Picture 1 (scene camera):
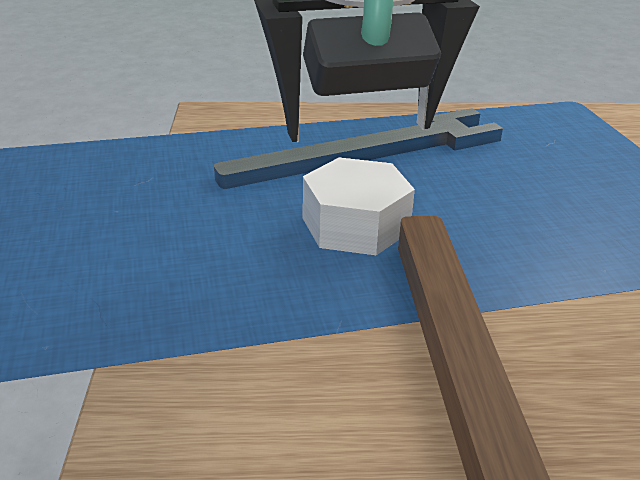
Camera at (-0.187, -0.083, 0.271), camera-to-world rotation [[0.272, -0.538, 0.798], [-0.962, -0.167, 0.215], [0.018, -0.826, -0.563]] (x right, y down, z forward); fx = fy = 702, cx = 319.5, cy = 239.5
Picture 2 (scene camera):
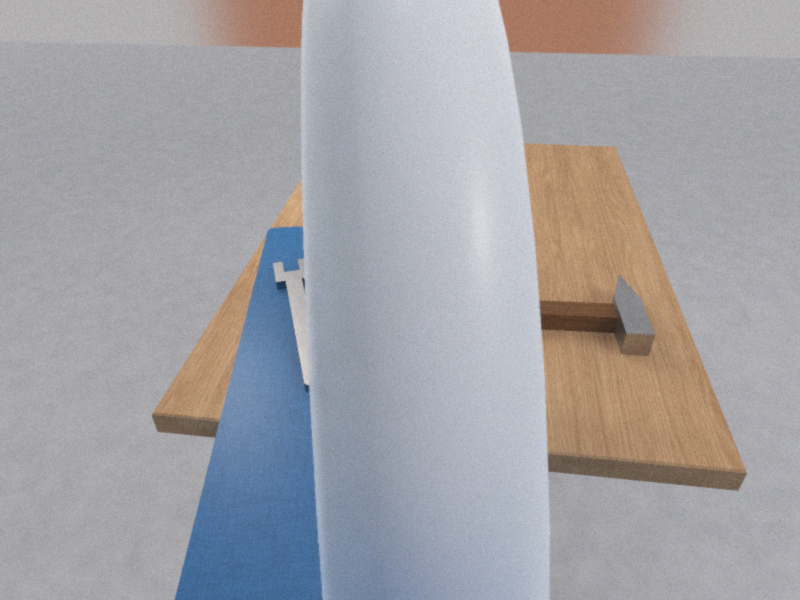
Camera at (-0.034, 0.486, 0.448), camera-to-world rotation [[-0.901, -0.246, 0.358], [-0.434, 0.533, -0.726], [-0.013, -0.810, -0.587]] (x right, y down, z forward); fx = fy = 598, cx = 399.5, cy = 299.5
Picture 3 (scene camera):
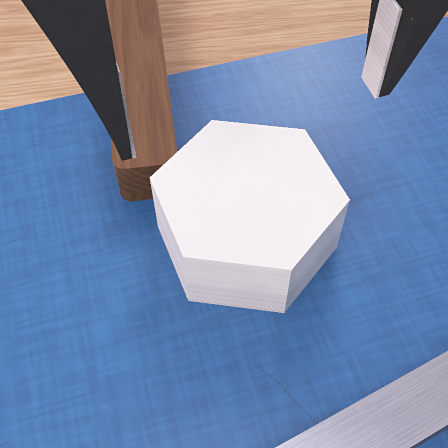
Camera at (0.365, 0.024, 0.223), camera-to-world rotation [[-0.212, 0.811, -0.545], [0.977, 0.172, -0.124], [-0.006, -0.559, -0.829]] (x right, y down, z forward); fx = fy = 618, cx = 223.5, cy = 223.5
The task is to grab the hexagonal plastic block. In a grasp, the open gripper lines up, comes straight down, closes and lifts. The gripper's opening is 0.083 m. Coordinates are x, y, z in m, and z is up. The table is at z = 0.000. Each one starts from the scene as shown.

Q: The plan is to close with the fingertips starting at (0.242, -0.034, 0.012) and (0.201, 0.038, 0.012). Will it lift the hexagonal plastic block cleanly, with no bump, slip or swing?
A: Yes.

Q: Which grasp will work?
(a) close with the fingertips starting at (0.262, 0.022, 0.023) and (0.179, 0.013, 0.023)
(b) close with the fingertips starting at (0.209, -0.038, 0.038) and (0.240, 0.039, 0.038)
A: (a)

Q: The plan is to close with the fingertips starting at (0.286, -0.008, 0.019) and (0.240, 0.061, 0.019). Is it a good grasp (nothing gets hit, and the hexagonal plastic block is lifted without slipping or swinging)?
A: No.

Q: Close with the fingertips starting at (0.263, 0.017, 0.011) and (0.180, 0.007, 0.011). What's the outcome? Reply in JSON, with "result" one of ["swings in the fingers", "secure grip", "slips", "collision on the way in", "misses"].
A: {"result": "secure grip"}

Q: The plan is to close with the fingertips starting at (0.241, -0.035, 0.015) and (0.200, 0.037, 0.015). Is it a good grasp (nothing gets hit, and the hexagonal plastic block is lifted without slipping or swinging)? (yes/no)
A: yes

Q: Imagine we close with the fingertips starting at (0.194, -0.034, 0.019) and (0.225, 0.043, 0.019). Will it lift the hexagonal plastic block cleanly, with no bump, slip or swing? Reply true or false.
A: false

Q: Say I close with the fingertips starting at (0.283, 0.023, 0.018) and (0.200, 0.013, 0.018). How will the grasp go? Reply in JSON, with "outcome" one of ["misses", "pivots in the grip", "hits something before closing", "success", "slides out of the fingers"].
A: {"outcome": "hits something before closing"}

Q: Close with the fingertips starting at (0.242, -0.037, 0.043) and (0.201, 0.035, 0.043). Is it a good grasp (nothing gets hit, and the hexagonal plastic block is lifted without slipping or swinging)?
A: No.
